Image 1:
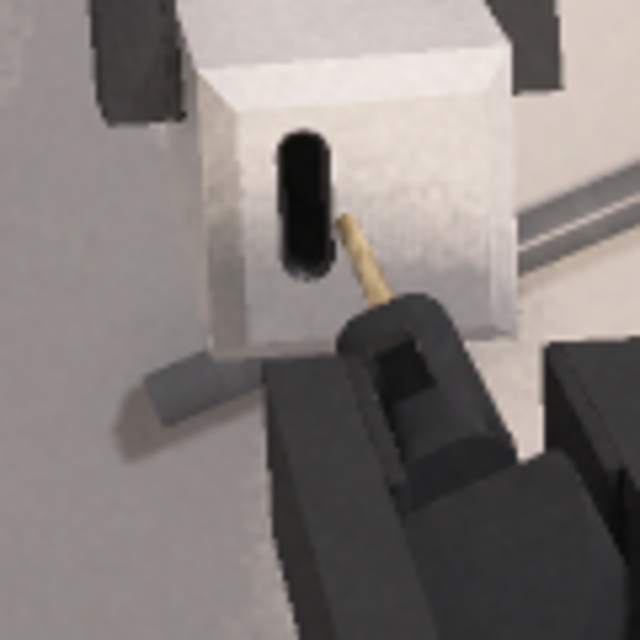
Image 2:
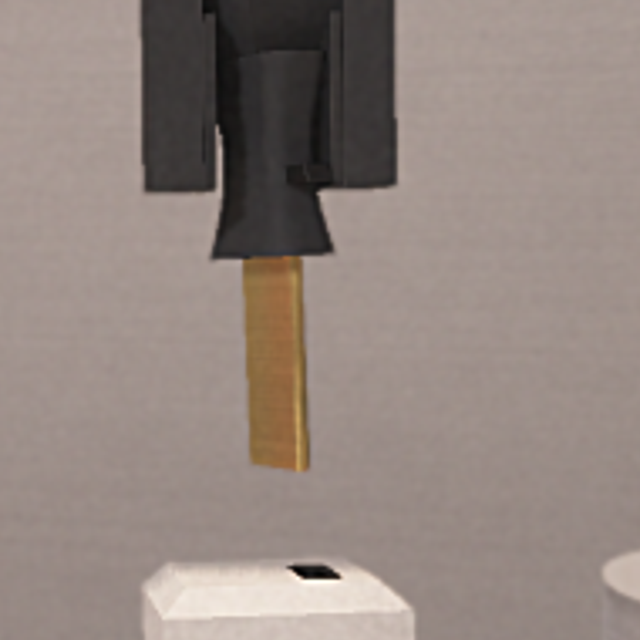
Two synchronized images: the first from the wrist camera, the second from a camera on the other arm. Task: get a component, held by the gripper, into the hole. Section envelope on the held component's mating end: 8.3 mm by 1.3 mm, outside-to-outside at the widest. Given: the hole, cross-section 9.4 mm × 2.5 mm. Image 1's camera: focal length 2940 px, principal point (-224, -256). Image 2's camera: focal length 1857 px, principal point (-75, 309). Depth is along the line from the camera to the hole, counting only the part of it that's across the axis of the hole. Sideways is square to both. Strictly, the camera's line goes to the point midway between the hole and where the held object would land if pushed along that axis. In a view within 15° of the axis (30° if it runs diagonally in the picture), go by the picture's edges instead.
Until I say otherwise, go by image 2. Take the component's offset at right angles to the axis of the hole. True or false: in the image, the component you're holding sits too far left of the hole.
True
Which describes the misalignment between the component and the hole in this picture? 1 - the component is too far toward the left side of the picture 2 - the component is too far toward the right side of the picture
1
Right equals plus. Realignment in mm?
2 mm
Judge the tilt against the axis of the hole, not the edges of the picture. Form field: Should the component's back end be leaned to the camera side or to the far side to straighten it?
The back end should be leaned 2° to the far side.
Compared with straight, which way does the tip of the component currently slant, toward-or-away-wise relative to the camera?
Away from the camera
